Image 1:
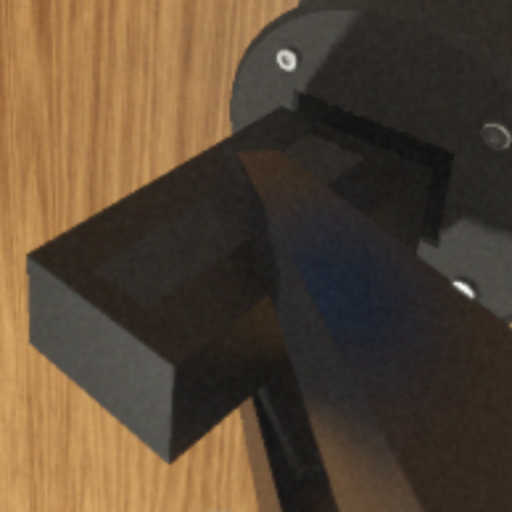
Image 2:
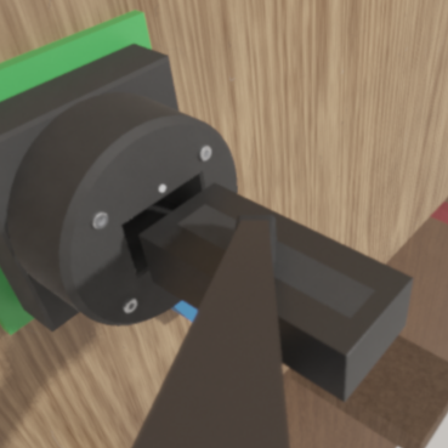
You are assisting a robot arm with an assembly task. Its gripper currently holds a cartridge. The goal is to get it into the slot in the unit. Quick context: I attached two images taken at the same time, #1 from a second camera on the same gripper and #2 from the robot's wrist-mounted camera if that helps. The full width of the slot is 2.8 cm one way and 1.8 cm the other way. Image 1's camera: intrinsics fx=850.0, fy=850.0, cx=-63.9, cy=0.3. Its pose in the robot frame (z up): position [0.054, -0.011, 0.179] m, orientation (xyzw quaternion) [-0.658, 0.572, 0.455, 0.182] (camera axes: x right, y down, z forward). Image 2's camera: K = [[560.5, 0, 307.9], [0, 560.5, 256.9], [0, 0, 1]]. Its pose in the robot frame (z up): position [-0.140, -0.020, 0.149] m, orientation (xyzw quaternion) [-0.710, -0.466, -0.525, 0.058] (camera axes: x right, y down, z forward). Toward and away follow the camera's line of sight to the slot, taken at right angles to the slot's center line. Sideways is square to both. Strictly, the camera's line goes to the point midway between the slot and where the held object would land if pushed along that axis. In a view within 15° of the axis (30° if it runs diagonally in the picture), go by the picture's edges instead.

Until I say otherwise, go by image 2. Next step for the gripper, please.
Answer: It's lined up and straight, so push it straight in.
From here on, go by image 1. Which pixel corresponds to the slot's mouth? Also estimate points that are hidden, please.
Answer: [362, 165]
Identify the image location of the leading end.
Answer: [346, 176]
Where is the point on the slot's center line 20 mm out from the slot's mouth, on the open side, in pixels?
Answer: [297, 210]
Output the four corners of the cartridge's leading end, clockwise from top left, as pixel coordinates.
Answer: [281, 105], [433, 168], [417, 254], [273, 183]
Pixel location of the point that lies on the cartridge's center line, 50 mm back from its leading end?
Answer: [157, 308]
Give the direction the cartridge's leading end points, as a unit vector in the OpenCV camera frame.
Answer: [0.81, -0.28, 0.52]
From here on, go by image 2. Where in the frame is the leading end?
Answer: [183, 231]
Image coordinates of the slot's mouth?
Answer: [170, 224]
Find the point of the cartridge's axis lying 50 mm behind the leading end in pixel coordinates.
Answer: [331, 312]
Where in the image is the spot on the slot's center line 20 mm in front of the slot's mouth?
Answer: [222, 252]
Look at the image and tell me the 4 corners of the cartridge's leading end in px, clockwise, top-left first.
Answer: [138, 234], [214, 182], [221, 229], [152, 282]
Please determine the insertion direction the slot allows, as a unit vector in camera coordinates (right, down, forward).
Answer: [-0.80, -0.41, 0.44]
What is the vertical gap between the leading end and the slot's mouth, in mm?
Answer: 5.3 mm
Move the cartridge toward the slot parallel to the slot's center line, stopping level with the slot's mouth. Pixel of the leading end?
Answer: [170, 224]
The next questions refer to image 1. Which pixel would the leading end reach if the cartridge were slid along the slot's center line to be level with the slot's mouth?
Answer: [362, 165]
